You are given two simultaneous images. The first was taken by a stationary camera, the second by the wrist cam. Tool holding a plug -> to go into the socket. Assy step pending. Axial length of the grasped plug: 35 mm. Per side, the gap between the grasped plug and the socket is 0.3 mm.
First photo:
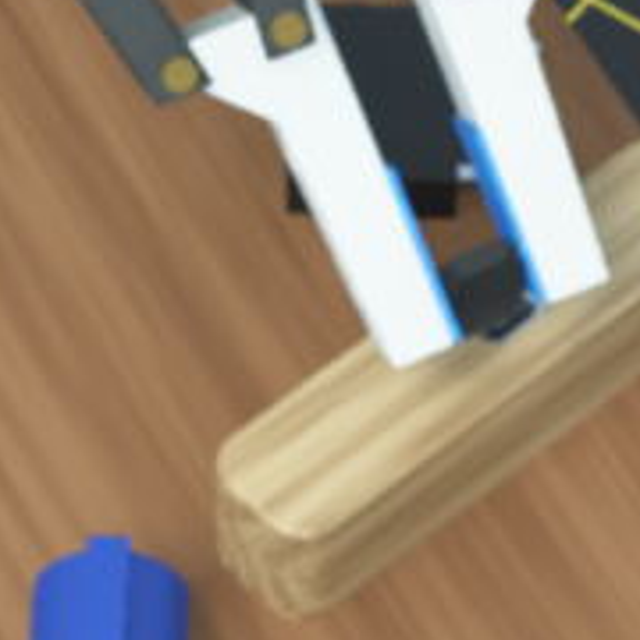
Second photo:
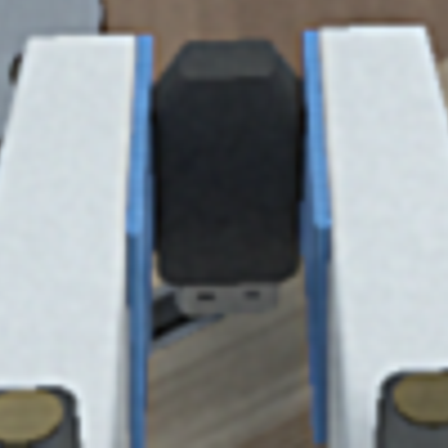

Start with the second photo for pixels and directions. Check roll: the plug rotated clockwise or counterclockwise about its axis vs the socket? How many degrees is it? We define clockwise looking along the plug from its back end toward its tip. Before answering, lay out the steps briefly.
Across its tip, its midline runs from x=178, y=303 to x=278, y=298
Matched to the socket, that would run from x=181, y=319 to x=275, y=283
So it's rolled about 20° clockwise
Answer: clockwise, 20°

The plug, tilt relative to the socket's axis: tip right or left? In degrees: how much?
left, 10°

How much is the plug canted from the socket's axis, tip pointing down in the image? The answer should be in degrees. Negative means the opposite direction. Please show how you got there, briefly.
Tip at x=228, y=301
30 mm back along its center line: x=227, y=97
If it were straight, that would be at x=144, y=238
The difference has a component of 145.1 px up in the image
At about 14.27 px/mm, that's 145.1 / 14.27 = 10.2 mm
Its back end leans asin(10.2 / 30) = 20° that way, so its tip points down in the image
Answer: 20

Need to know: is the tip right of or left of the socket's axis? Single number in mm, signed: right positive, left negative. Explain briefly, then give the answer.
Tip at x=228, y=301, socket at x=176, y=309
Gap along the axis ≈ 1.1 mm
Pushed straight in, it lands at x=231, y=303
Its miss has a component of 54.6 px right
Scale that way ≈ 11.96 px/mm
Offset = 54.6 / 11.96 = 4.6 mm
Answer: 4.6

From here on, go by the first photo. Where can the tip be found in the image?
x=480, y=325

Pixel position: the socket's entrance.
x=510, y=319

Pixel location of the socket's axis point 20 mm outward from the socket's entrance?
x=518, y=231

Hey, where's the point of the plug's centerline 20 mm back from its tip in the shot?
x=480, y=288

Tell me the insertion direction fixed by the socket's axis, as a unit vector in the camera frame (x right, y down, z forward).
[-0.05, 0.53, 0.85]

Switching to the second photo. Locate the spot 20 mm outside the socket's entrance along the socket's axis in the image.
x=118, y=270

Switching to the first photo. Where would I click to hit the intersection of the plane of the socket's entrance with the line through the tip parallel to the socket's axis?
x=480, y=329
